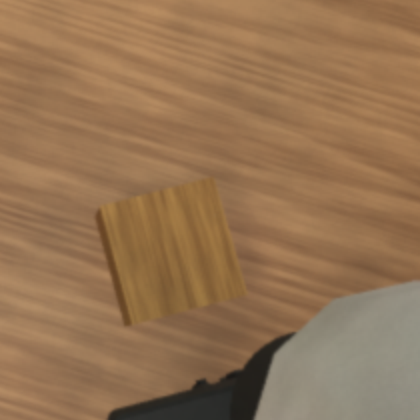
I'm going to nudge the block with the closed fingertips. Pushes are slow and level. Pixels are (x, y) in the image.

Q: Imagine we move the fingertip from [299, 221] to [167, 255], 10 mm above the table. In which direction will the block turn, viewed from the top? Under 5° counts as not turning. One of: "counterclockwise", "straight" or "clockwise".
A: straight
